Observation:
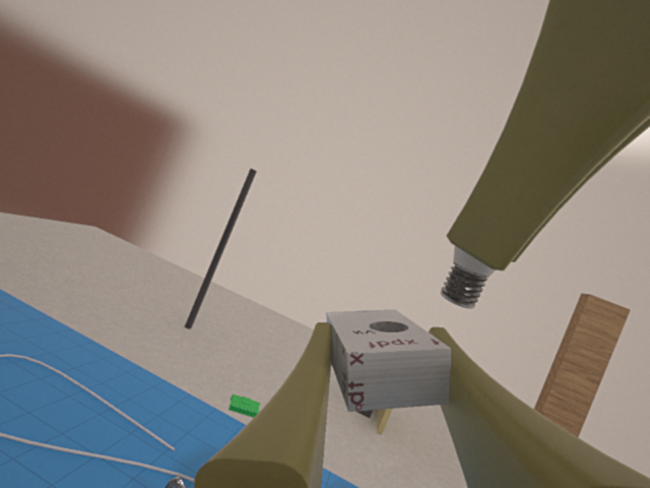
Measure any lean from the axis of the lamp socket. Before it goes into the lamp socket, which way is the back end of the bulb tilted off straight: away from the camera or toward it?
The back end is tilted 8° toward the camera.
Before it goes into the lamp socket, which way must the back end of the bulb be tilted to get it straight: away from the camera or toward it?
The back end must be tilted 8° away from the camera.
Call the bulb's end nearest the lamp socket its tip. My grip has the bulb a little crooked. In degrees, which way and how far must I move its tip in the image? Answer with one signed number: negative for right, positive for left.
-21°
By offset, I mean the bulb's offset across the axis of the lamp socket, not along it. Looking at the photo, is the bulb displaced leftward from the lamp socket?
No
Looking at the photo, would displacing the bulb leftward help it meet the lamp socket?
Yes
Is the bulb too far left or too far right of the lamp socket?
right
